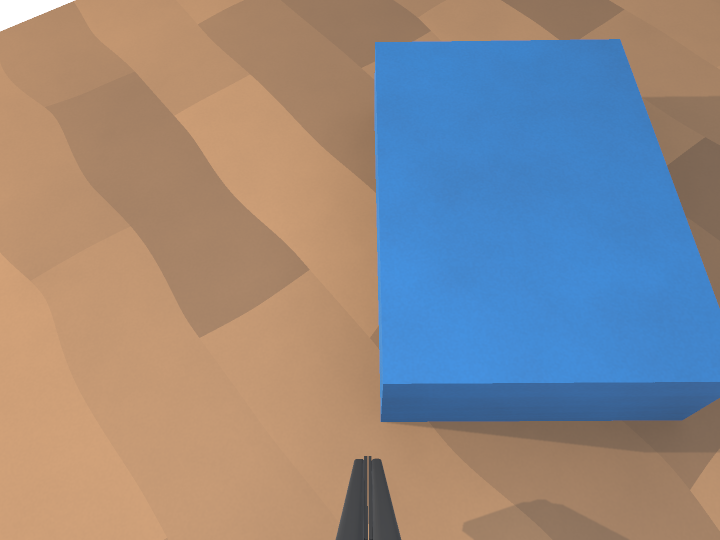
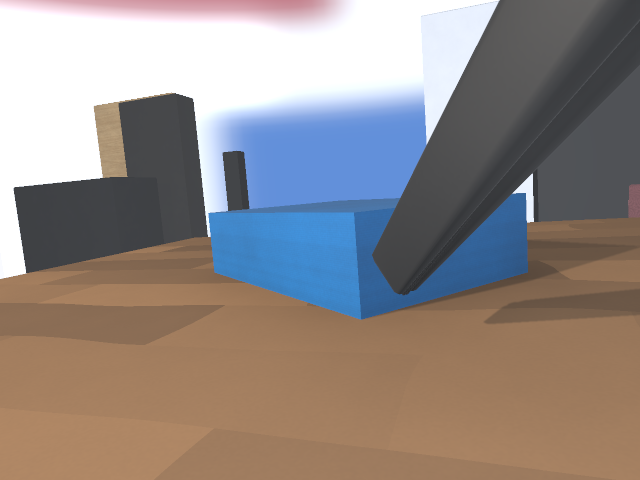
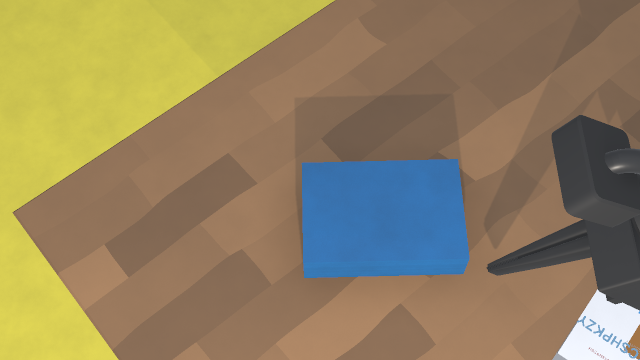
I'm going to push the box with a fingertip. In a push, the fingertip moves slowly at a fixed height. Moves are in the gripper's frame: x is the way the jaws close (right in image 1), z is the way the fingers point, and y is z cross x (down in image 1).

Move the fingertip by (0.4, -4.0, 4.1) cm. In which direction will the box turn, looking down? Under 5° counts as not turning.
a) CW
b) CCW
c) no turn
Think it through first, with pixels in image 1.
The push goes from (367, 479) to (380, 269).
In image 1, it goes mostly up.
The center of mass is at (512, 211).
The push's line passes left of the center of mass.
Pushing up, left of the center of mass, turns it clockwise.
Answer: a

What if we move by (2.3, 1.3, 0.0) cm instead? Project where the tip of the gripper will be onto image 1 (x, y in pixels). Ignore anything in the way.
(465, 525)

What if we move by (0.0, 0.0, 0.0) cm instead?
(368, 479)
